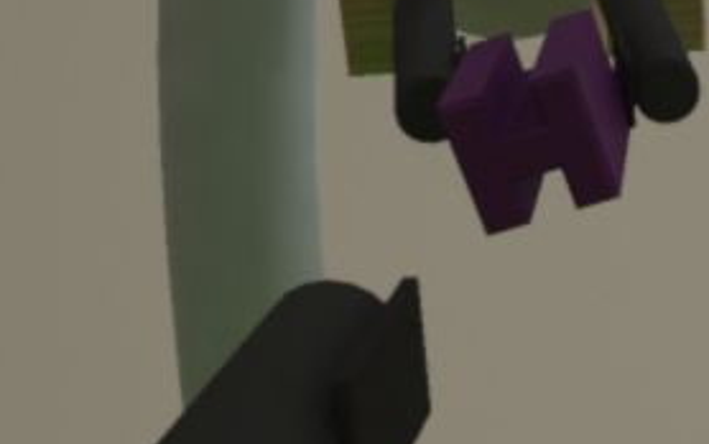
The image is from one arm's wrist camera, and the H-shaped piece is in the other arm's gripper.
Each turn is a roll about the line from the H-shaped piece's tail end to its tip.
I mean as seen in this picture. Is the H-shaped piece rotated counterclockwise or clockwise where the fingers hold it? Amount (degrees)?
Counterclockwise, 15°
